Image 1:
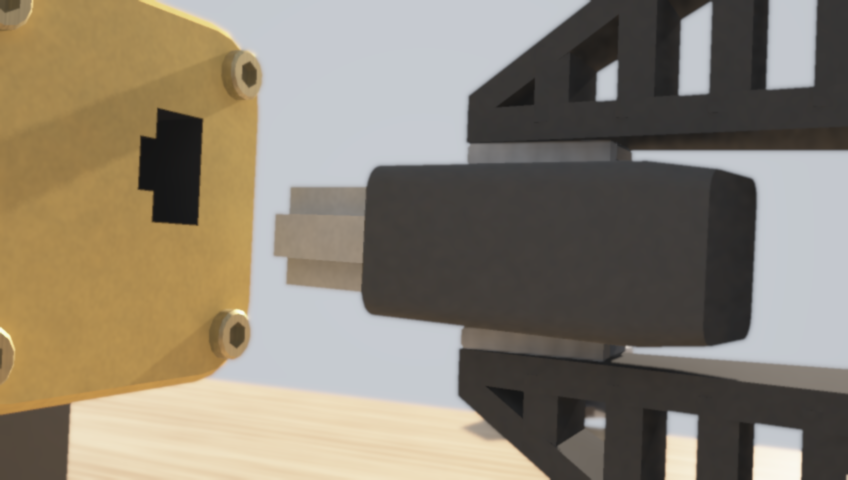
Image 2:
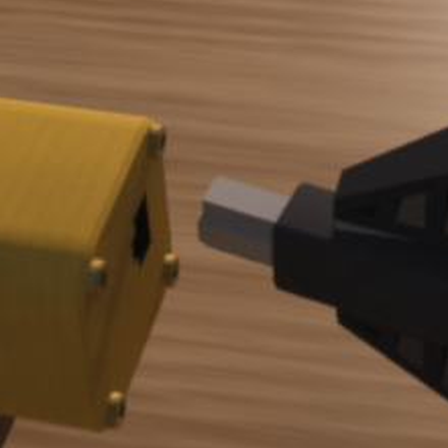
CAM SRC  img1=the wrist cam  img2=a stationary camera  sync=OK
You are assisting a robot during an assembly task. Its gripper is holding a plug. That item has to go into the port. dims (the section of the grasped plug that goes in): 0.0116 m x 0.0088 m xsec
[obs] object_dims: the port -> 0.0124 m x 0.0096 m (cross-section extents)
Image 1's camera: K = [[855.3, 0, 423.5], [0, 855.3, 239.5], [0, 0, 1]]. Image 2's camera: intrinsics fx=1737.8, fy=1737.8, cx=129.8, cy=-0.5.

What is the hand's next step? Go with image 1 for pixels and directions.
Swing the plug's back end 11° farther from the camera, pivoting on its tip. Move the plug 8 mm up in the image and 13 mm closer to the camera. Then push it straight in.
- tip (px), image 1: (306, 236)
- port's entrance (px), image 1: (178, 168)
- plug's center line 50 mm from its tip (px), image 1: (720, 257)
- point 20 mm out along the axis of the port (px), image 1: (330, 167)
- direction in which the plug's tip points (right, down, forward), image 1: [-0.79, -0.04, 0.61]
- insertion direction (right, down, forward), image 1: [-0.89, -0.03, 0.45]
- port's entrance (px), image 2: (142, 230)
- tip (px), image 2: (210, 210)
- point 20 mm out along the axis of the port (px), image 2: (256, 248)
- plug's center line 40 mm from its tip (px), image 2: (423, 276)
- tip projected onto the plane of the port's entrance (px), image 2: (168, 204)
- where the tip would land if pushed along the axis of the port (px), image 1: (253, 234)
